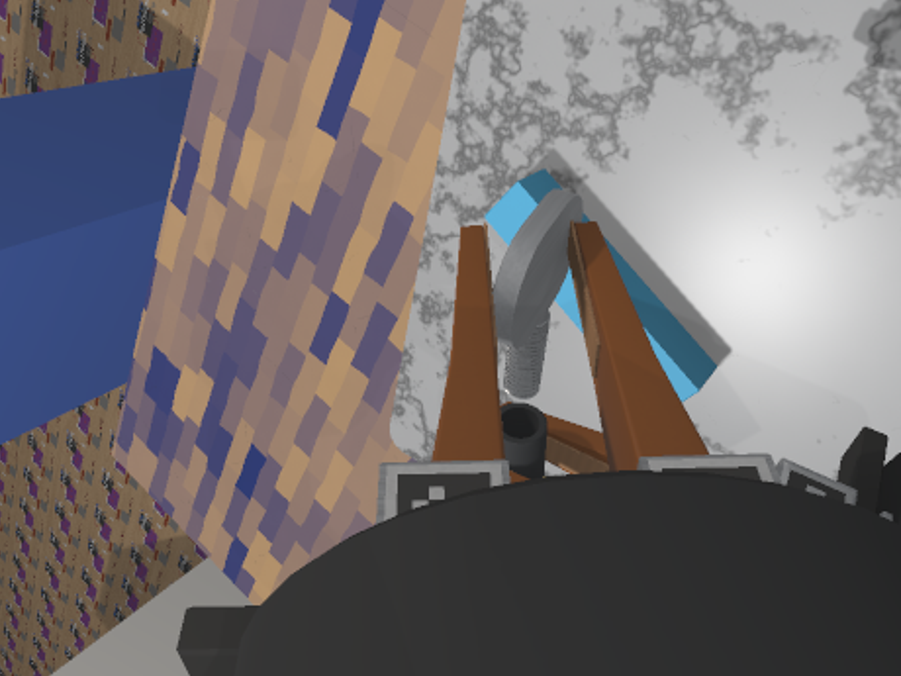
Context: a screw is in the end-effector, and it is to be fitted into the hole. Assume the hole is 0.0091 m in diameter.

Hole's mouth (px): [519, 422]
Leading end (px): [521, 387]
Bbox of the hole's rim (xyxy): [499, 407, 539, 438]
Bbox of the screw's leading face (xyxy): [503, 374, 538, 400]
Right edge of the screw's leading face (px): [538, 389]
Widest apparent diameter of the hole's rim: 40 px
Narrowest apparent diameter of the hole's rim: 31 px
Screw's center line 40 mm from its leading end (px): [541, 238]
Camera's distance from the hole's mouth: 19.3 cm
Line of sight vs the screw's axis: 44°
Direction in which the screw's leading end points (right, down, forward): [-0.02, 0.79, 0.62]
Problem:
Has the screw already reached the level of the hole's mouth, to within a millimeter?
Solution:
No
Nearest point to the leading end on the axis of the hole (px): [521, 386]
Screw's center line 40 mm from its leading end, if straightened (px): [527, 241]
